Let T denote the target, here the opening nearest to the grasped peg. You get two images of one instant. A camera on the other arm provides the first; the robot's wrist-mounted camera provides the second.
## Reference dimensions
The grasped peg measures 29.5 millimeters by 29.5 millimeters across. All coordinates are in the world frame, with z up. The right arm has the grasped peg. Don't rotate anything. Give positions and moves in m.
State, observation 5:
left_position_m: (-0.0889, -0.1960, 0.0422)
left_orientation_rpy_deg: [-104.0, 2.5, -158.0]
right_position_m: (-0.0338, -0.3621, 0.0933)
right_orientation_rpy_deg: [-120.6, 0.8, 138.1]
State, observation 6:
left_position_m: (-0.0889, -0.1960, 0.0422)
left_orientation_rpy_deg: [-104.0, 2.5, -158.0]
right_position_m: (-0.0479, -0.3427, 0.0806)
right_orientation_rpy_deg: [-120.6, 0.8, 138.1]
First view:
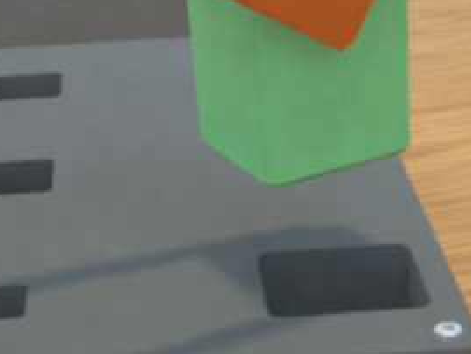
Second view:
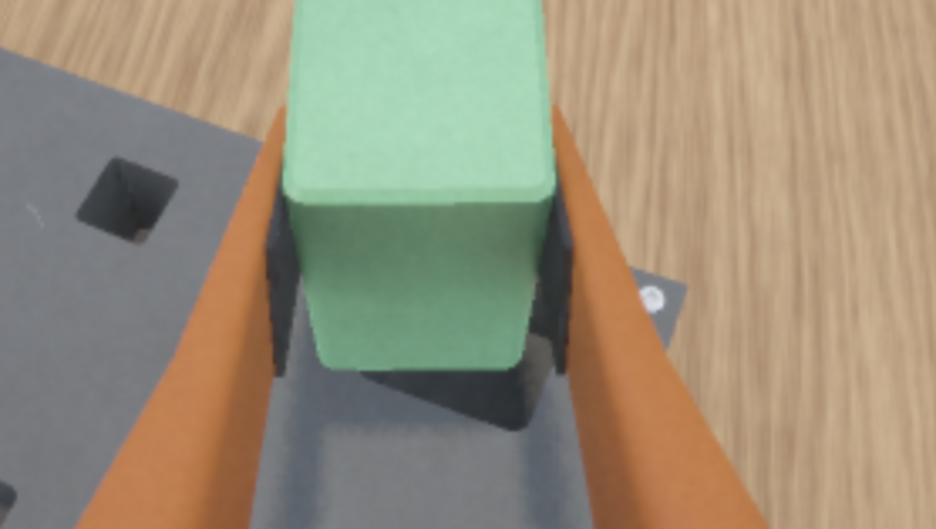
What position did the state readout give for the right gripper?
(-0.0479, -0.3427, 0.0806)
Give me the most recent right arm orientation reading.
[-120.6, 0.8, 138.1]
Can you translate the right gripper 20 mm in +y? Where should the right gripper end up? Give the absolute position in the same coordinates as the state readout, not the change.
(-0.0479, -0.3227, 0.0806)
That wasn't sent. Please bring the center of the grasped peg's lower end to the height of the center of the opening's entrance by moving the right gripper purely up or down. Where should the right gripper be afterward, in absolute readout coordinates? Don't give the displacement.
(-0.0479, -0.3427, 0.0574)
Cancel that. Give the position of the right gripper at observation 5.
(-0.0338, -0.3621, 0.0933)
